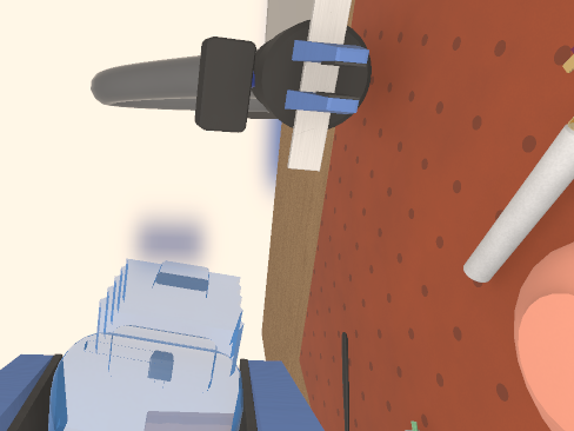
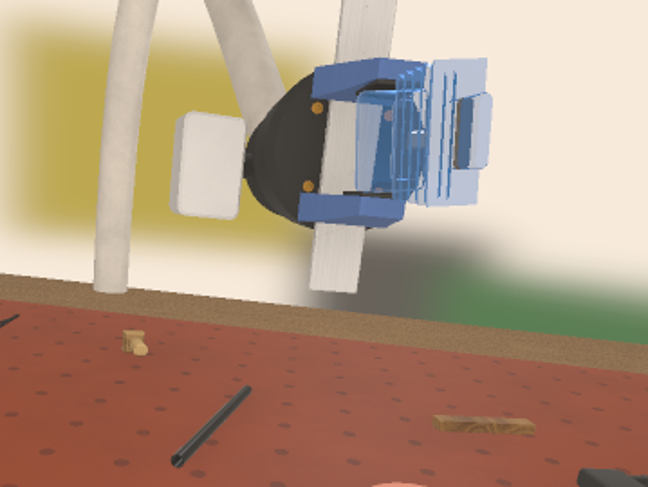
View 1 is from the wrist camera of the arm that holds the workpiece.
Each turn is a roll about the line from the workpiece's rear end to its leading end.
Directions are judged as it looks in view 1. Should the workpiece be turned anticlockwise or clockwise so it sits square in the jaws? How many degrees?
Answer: Anticlockwise, 8°
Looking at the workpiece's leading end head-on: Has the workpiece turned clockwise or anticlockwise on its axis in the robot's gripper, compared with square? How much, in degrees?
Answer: Anticlockwise, 8°
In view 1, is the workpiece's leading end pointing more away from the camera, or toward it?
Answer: Away
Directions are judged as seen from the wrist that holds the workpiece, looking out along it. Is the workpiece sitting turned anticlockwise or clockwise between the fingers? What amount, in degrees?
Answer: Clockwise, 8°
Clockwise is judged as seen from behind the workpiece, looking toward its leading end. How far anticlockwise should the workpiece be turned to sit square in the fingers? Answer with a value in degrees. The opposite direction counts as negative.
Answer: 8
